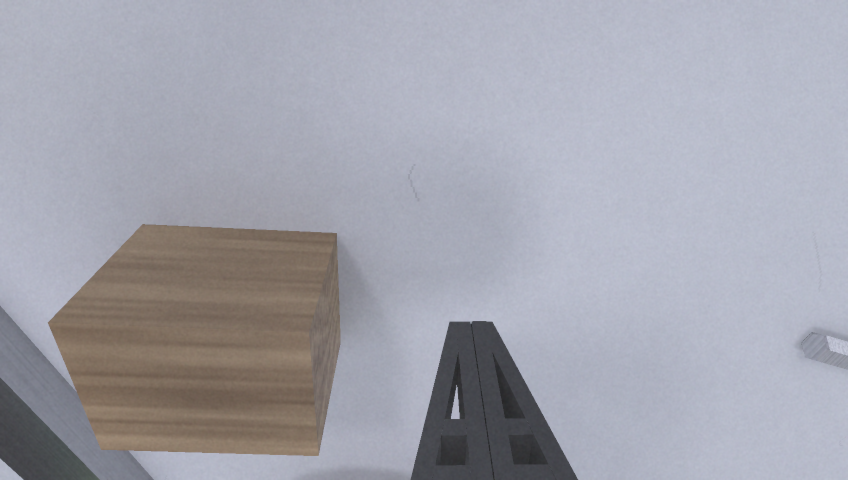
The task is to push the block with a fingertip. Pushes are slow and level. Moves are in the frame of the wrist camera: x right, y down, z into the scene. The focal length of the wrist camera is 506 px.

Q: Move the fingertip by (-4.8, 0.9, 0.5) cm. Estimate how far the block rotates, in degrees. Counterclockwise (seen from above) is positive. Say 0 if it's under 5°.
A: 0

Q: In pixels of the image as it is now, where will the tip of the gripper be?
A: (249, 371)

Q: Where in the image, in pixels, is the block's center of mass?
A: (226, 334)

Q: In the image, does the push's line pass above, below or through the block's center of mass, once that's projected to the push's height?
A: Through it

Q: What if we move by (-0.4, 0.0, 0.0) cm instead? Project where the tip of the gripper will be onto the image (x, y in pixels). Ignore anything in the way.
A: (449, 335)

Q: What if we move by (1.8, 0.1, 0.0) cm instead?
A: (556, 339)

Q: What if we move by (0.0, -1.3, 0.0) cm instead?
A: (470, 274)

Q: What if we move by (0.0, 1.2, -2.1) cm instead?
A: (481, 434)

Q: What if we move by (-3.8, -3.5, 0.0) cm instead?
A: (287, 166)
